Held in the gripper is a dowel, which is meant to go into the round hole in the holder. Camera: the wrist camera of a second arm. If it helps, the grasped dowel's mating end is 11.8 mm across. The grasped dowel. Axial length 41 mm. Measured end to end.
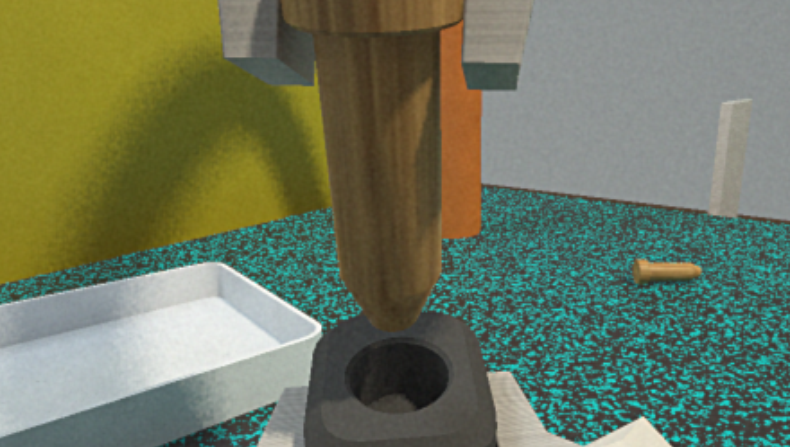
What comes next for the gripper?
Move the dowel 0.5 mm away from the camera. Then push it straight in.
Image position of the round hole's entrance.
(399, 372)
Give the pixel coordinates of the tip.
(393, 316)
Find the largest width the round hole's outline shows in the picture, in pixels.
100
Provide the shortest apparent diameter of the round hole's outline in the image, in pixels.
70
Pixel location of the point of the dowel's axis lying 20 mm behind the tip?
(384, 163)
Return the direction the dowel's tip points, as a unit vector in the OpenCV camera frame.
[0.01, 0.86, 0.51]
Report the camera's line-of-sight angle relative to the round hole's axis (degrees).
47
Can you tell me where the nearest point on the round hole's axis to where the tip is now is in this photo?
(396, 313)
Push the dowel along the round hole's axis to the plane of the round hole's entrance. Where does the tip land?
(397, 375)
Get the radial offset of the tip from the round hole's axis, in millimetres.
0.6
